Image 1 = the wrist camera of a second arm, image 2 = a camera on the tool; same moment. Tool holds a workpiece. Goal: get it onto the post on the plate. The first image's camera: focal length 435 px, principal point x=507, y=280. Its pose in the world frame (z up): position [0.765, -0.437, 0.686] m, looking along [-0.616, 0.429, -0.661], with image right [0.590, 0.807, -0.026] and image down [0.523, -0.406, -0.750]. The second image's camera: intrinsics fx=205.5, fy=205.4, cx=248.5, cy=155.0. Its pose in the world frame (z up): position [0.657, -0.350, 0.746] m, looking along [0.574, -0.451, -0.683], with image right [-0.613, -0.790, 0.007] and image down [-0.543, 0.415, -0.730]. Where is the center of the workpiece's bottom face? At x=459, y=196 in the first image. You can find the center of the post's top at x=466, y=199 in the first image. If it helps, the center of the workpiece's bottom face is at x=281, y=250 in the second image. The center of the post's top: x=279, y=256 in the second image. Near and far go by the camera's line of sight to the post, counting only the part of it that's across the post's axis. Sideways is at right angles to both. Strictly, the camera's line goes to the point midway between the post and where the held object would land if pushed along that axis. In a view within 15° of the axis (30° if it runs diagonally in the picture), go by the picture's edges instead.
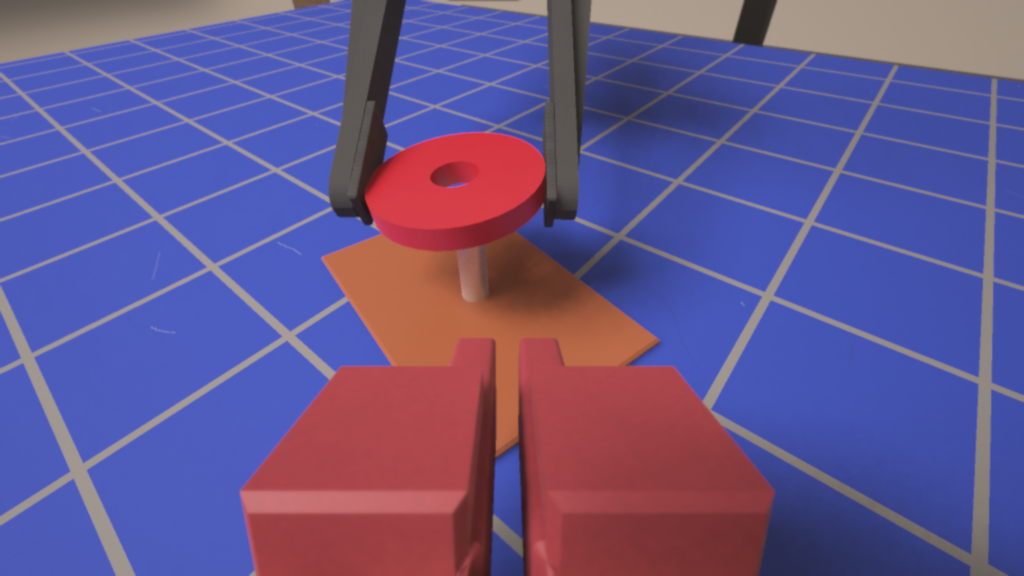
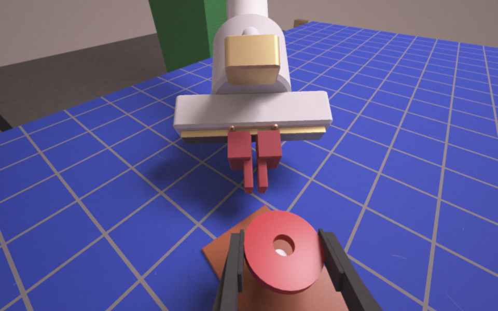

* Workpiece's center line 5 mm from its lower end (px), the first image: x=455, y=177
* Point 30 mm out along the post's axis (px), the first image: x=453, y=72
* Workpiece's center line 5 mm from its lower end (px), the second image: x=283, y=245
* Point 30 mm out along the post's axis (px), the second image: x=287, y=230
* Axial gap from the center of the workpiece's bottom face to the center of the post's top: 2.6 mm
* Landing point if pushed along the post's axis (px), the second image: x=281, y=251
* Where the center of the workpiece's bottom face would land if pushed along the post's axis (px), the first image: x=460, y=205
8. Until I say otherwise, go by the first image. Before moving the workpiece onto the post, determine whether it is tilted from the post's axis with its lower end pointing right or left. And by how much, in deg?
Right, 5°
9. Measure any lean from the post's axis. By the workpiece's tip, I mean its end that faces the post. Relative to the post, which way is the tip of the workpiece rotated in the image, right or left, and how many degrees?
Right, 5 degrees
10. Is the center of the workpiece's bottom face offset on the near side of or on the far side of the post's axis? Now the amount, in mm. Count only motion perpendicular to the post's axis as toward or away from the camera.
Near side, 2.3 mm
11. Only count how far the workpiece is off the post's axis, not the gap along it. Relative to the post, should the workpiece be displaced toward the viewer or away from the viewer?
Away from the viewer
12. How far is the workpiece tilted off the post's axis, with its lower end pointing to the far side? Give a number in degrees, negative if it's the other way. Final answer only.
2
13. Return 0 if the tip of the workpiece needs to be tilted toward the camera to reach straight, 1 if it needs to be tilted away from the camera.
0
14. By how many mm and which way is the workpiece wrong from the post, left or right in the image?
1.5 mm left
